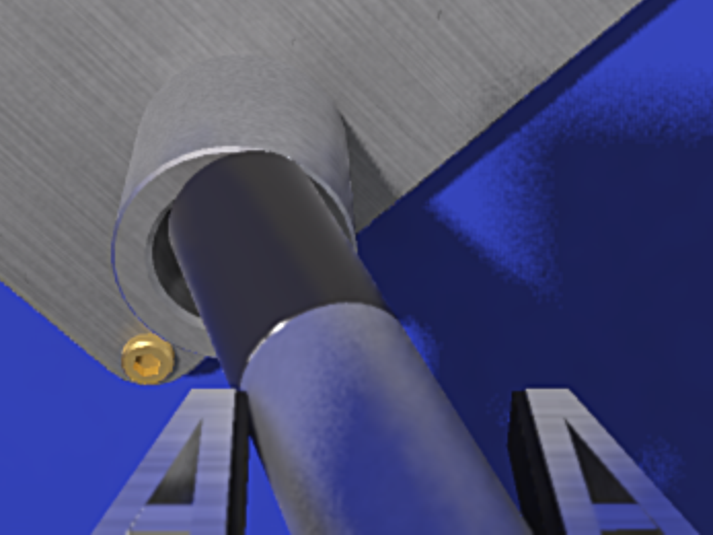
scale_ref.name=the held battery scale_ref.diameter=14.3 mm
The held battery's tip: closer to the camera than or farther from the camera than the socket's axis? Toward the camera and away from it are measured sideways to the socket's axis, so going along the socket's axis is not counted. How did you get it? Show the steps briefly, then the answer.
Tip at (242, 214), socket at (234, 258)
Gap along the axis ≈ 4.5 mm
Pushed straight in, it lands at (243, 191)
Its miss has a component of 67.4 px closer to the camera
Scale that way ≈ 8.96 px/mm
Offset = 67.4 / 8.96 = 7.5 mm
Answer: Closer

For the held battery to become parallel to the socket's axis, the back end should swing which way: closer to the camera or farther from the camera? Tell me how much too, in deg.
3° closer

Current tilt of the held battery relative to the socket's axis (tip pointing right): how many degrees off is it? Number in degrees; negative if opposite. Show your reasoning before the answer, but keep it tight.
Tip at (242, 214)
30 mm back along its center line: (353, 429)
If it were straight, that would be at (228, 420)
The difference has a component of 126.7 px right
At about 13.65 px/mm, that's 126.7 / 13.65 = 9.3 mm
Its back end leans asin(9.3 / 30) = 18° that way, so its tip points left
Answer: -18
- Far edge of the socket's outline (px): (229, 328)
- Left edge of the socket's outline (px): (151, 253)
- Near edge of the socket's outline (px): (239, 185)
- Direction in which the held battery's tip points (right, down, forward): [-0.33, -0.42, 0.85]
